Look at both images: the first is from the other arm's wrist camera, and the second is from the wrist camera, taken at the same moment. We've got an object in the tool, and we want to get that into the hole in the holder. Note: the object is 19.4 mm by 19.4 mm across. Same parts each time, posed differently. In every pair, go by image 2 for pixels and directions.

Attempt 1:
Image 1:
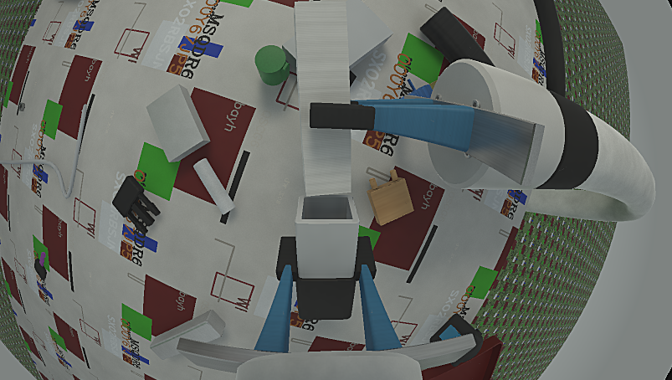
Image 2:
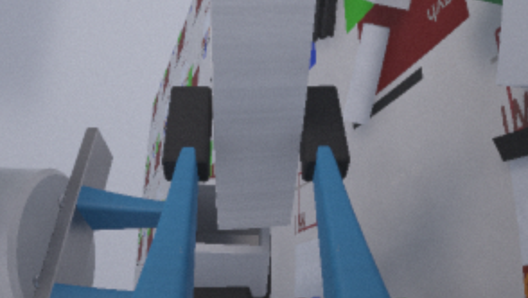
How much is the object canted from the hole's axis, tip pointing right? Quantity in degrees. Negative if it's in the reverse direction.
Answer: 0
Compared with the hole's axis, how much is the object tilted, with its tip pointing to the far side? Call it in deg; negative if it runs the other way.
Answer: -3
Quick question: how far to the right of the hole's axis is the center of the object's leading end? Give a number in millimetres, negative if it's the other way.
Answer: 7.5
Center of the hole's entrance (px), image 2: (224, 213)
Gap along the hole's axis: 7.3 mm

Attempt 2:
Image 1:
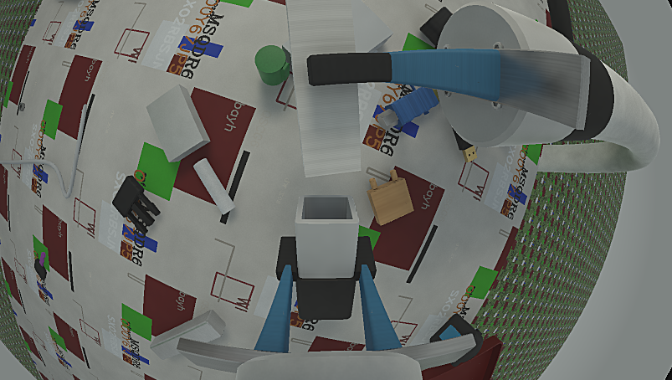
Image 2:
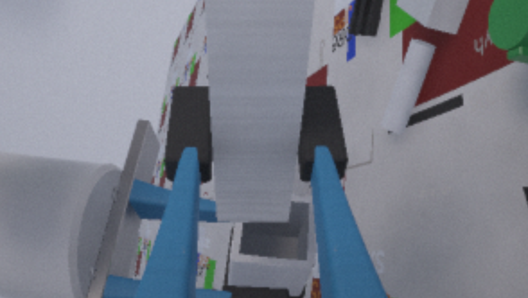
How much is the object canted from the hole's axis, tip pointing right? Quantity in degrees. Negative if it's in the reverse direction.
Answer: 4
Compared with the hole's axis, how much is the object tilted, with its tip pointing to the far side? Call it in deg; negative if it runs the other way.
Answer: -5
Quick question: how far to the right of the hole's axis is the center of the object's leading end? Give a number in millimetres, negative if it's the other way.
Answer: -8.9
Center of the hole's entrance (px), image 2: (275, 228)
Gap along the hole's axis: 23.1 mm

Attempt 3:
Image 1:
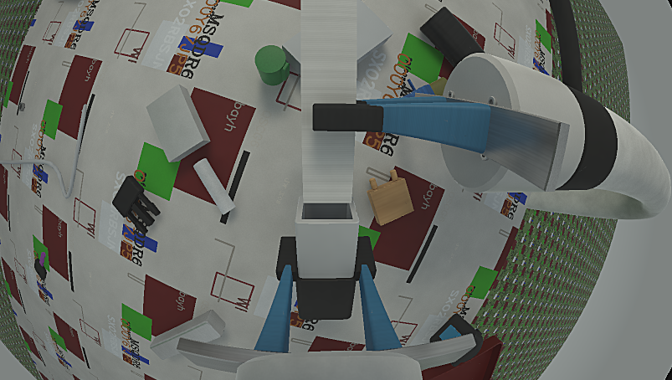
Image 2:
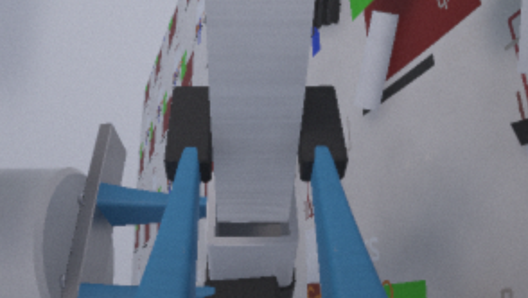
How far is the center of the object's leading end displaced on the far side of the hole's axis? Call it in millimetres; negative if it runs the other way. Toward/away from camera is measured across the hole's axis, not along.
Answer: 0.0
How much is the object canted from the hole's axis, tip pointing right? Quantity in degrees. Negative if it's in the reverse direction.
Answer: 0
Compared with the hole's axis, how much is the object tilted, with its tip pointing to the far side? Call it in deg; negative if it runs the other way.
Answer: 0
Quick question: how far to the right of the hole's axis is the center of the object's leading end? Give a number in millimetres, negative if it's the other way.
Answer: 0.0
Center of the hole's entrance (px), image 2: (251, 206)
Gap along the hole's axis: 7.1 mm

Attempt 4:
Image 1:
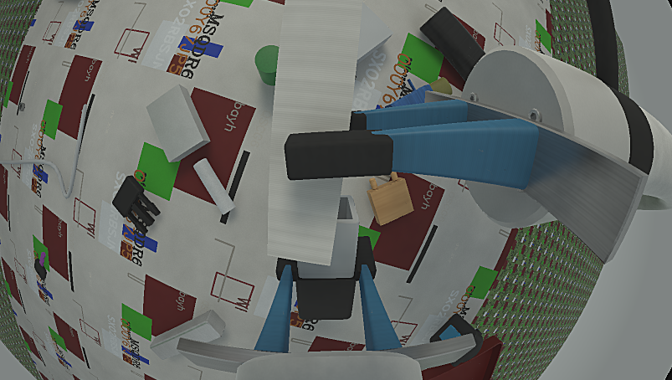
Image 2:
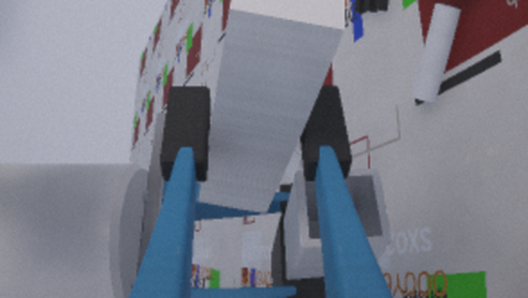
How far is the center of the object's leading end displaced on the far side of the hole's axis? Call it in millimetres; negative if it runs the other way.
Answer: 0.3
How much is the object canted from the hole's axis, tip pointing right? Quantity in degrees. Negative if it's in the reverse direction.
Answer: -6
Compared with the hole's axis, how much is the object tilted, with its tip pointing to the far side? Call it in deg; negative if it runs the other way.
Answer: 4
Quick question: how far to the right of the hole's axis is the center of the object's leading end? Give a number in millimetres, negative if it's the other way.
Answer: -31.9
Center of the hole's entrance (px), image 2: (342, 206)
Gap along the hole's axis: 2.1 mm

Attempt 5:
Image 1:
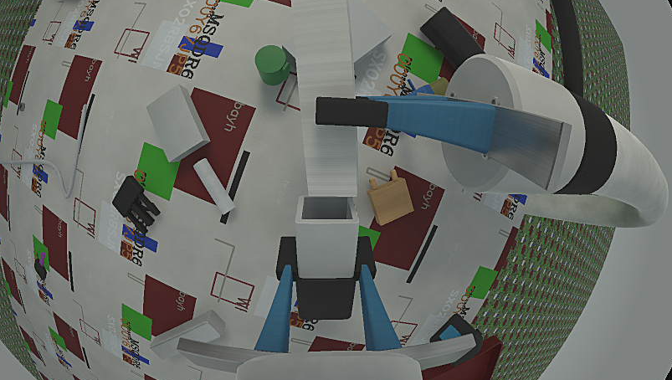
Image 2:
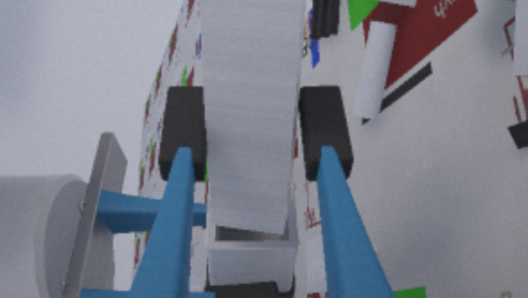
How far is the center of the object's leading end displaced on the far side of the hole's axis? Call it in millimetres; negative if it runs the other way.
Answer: -3.7
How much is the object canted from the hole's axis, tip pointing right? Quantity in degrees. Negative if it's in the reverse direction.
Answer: 0
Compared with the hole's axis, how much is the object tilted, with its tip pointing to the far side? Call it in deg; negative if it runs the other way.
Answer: -4
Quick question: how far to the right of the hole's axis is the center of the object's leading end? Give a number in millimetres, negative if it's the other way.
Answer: 0.4
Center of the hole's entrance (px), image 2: (251, 211)
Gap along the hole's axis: 10.0 mm
